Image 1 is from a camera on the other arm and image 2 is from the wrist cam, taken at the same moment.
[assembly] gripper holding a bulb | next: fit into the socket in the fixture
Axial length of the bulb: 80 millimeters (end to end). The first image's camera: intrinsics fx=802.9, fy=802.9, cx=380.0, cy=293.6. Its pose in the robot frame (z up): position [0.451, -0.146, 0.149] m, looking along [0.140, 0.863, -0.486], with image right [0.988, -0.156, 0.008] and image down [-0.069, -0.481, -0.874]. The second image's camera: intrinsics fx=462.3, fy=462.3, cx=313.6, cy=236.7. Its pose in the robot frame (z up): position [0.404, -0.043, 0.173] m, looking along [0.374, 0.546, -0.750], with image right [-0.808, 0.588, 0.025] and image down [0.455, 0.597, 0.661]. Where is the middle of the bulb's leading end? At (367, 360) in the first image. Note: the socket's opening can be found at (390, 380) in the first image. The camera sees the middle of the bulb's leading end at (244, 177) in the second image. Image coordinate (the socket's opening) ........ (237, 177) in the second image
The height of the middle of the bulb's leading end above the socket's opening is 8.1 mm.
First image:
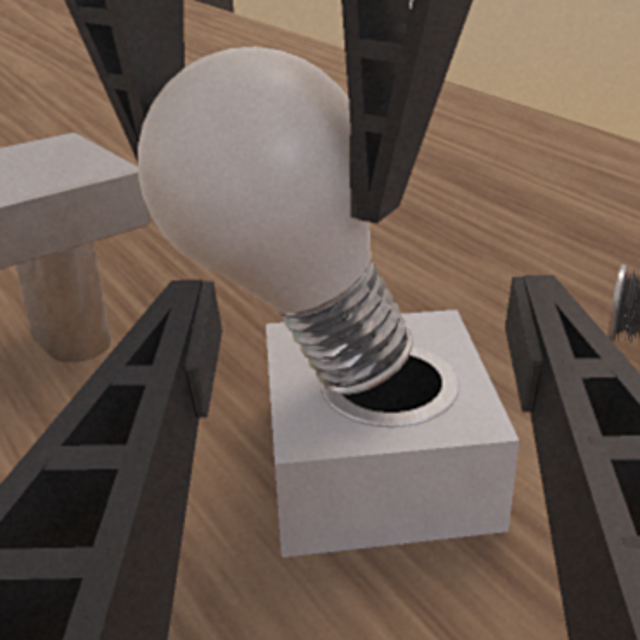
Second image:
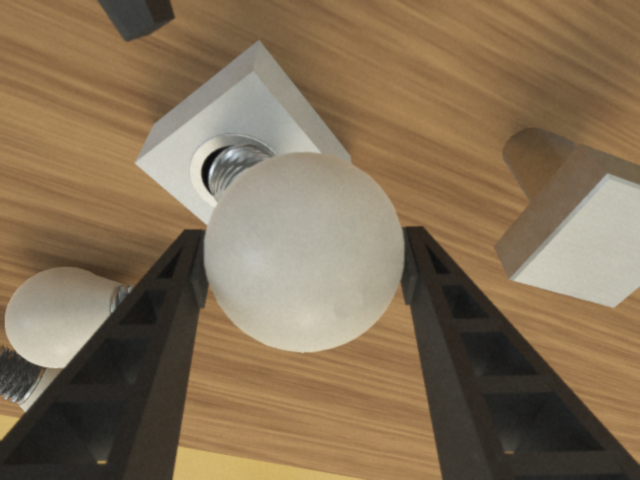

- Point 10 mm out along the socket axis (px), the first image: (390, 347)

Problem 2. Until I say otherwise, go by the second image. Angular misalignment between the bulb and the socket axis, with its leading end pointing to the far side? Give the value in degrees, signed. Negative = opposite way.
+18

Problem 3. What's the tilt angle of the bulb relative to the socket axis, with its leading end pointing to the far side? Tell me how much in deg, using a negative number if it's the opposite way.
+18

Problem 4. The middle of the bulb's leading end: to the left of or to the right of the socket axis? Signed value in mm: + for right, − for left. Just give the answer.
+2.4

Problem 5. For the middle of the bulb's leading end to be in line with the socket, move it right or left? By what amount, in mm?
2.4 mm left

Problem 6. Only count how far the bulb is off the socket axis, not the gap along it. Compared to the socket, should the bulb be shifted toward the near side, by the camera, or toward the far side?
Toward the far side, 5.9 mm.
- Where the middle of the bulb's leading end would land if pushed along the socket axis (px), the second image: (246, 165)
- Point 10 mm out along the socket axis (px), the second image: (234, 193)
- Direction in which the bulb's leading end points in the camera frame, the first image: [0.42, 0.78, 0.46]

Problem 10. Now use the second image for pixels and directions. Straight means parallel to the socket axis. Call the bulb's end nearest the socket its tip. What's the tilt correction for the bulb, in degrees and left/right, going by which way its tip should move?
18° right

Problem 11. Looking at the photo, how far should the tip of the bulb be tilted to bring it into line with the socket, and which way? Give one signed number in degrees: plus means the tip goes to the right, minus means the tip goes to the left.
18°
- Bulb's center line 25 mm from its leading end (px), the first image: (322, 280)
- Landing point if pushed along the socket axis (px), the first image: (367, 387)

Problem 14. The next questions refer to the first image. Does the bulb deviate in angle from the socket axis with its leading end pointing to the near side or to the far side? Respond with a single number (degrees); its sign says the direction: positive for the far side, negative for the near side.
+2

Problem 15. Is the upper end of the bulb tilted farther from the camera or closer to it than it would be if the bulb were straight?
closer
